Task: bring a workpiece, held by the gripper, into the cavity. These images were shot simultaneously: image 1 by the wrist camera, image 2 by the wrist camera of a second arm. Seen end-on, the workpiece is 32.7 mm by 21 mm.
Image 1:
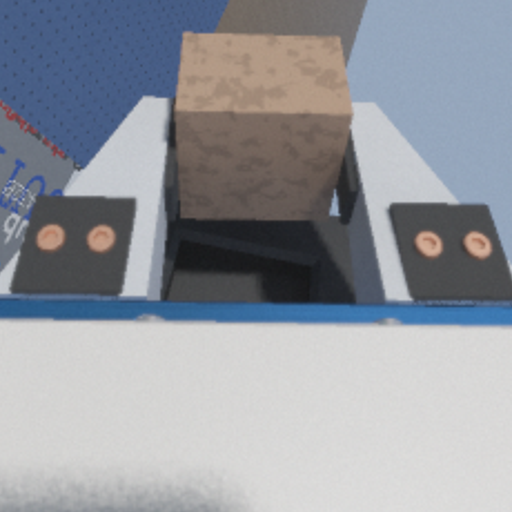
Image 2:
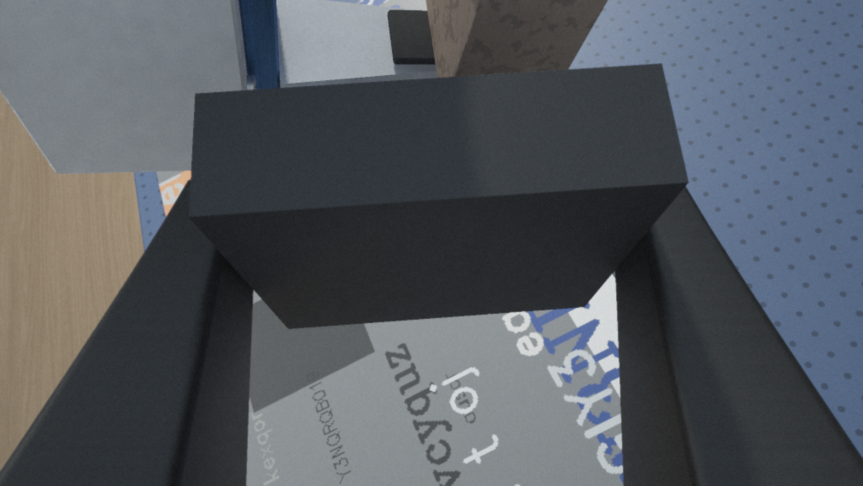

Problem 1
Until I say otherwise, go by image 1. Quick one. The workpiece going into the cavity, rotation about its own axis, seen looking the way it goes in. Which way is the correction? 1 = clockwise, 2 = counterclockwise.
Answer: 1
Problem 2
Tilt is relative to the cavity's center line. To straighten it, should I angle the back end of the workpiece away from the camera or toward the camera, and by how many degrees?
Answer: Away from the camera, 3 degrees
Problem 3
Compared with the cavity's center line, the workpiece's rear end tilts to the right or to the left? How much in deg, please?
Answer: Left, 2 deg
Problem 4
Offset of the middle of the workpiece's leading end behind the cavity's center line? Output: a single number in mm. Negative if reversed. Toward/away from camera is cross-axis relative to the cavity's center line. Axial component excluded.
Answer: +15
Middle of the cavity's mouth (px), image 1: (238, 290)
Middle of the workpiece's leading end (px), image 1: (253, 179)
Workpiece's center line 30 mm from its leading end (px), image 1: (261, 93)
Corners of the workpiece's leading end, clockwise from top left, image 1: (187, 142), (318, 145), (327, 221), (180, 218)
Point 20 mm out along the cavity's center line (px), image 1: (245, 244)
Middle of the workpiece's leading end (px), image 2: (518, 58)
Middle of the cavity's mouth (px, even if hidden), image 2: (443, 181)
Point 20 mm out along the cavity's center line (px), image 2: (433, 75)
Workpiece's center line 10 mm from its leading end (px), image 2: (509, 13)
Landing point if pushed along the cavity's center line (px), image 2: (535, 177)
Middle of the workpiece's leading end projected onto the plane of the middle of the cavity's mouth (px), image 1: (245, 234)
